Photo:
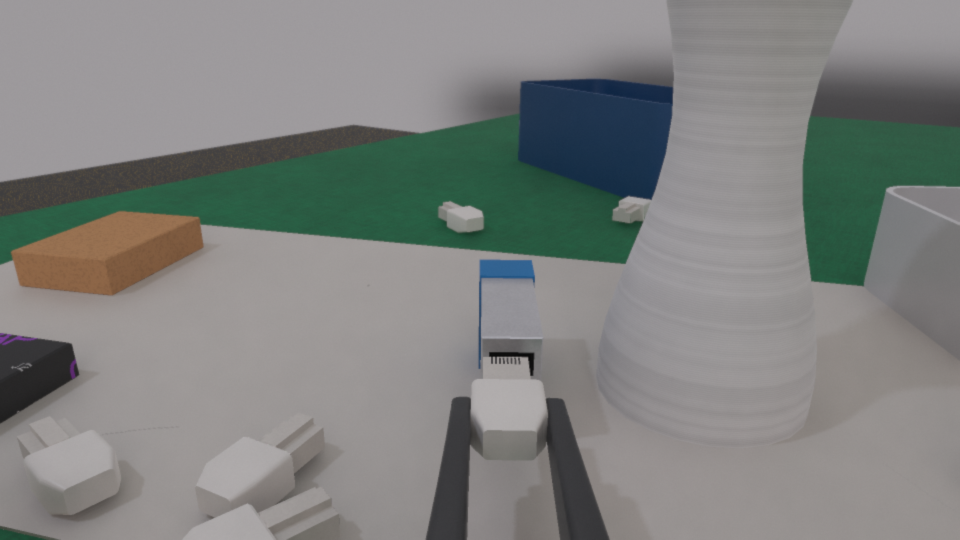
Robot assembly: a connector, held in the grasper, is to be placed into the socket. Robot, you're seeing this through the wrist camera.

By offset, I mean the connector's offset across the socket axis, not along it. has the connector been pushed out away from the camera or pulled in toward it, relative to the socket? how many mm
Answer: pulled in toward the camera, 2.6 mm
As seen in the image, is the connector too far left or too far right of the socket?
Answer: Too far left
